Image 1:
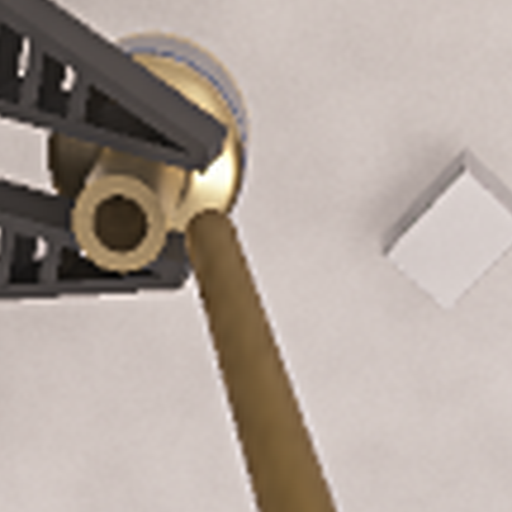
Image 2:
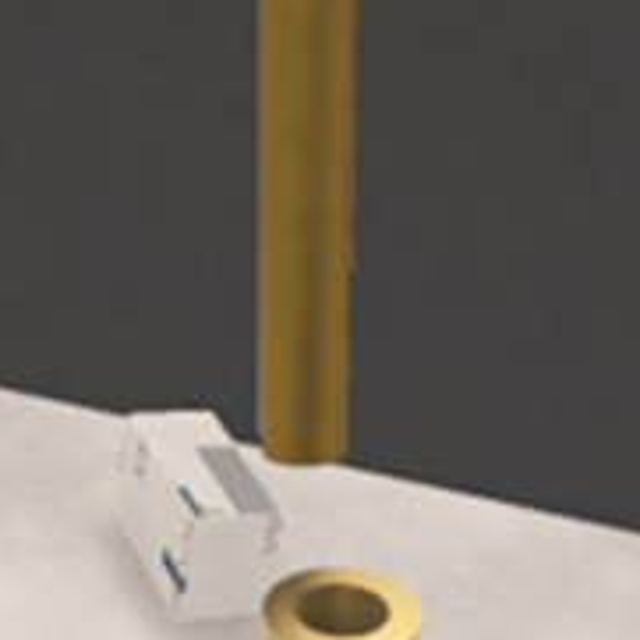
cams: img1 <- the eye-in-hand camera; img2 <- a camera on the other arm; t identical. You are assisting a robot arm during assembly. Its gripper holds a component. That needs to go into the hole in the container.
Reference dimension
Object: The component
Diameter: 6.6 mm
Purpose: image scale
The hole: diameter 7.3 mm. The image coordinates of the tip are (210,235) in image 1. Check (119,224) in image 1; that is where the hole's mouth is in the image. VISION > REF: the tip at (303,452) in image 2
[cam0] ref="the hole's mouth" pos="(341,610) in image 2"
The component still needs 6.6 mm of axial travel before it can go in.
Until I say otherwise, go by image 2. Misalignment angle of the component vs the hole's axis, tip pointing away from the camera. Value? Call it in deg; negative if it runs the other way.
-8
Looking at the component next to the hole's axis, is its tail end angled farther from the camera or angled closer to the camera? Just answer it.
Farther
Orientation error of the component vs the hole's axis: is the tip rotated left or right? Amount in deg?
Right, 2°
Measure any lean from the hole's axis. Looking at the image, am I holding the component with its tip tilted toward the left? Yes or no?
No
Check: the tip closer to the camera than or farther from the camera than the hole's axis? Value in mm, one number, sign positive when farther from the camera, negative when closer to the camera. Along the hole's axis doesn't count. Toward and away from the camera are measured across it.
+11.5
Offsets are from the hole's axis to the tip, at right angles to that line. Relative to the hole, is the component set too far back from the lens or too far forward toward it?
Too far back from the lens, 11.5 mm.
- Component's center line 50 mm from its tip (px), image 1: (249,359)
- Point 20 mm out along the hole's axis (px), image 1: (102,266)
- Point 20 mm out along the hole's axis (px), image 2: (361,352)
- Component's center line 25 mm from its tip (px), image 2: (307,93)
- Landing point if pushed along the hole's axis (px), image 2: (299,527)
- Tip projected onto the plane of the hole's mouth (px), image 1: (213,222)
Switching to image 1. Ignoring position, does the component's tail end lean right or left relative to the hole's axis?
Right
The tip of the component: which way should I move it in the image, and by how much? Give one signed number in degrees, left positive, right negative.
-8°
